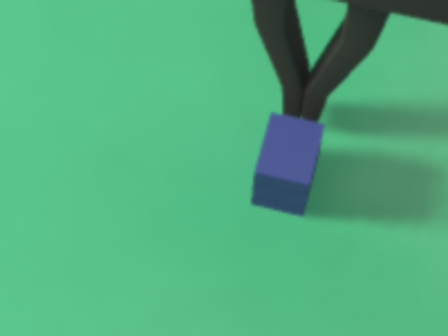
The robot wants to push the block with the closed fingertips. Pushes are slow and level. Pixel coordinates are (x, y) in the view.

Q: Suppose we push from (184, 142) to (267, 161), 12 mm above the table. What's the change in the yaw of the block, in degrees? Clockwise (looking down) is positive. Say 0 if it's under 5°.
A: 0
